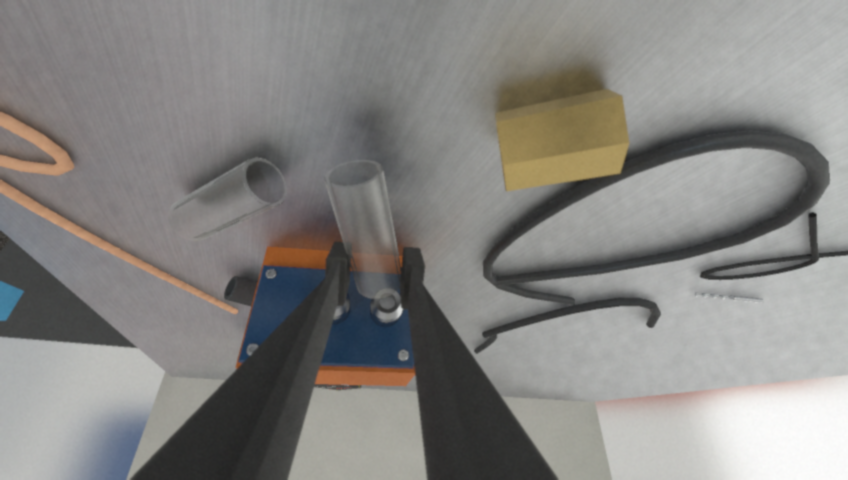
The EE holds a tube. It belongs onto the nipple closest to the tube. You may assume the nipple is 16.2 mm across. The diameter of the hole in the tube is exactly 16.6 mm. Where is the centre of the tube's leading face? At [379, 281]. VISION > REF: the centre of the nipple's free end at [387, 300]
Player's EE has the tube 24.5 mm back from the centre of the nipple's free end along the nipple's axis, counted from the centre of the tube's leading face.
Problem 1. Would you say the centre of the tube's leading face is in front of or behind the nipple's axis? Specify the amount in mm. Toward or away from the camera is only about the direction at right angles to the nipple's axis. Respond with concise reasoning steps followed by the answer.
Leading end at [379, 281], nipple at [387, 300]
Gap along the axis ≈ 24.5 mm
Pushed straight on, it lands at [377, 301]
Its miss has a component of 2.1 px toward the viewer
Scale that way ≈ 2.0 px/mm
Offset = 2.1 / 2.0 = 1.0 mm
So: 1.0 mm in front
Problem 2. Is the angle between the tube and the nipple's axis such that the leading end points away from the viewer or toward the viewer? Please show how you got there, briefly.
Leading end at [379, 281]
50 mm back along its center line: [354, 175]
If it were straight, that would be at [387, 216]
The difference has a component of 45.1 px away from the viewer
At about 2.58 px/mm, that's 45.1 / 2.58 = 17.5 mm
Its tail end leans asin(17.5 / 50) = 20° that way, so its leading end points toward the viewer
So: toward
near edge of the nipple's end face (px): [385, 313]
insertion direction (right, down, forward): [-0.15, 0.50, 0.85]
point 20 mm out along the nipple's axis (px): [390, 284]
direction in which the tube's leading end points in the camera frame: [0.10, 0.79, 0.61]
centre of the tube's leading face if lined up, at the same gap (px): [391, 280]
